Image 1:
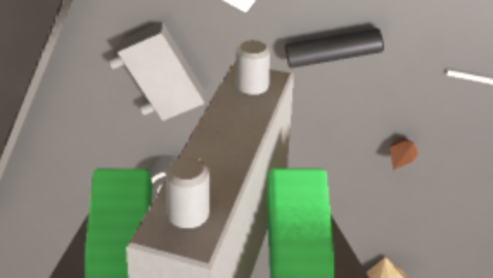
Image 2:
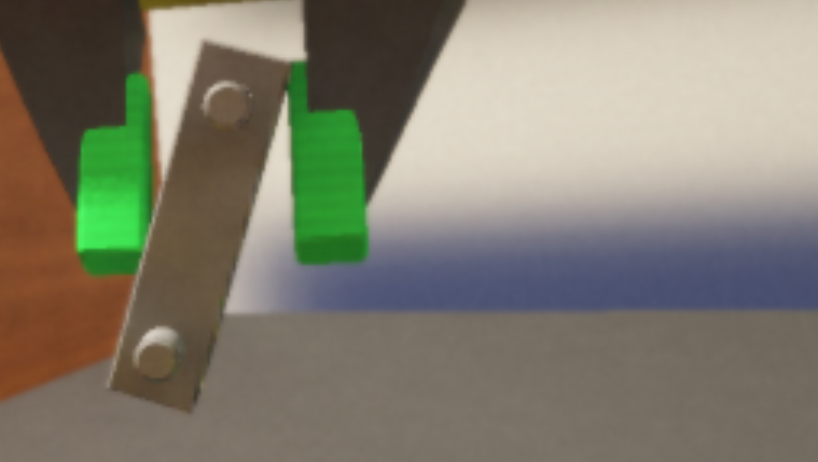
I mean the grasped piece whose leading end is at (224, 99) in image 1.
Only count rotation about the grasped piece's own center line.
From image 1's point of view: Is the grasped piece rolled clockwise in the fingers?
Yes
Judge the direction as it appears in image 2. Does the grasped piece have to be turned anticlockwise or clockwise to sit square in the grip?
Anticlockwise
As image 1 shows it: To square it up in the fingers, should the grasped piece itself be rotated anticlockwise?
Yes
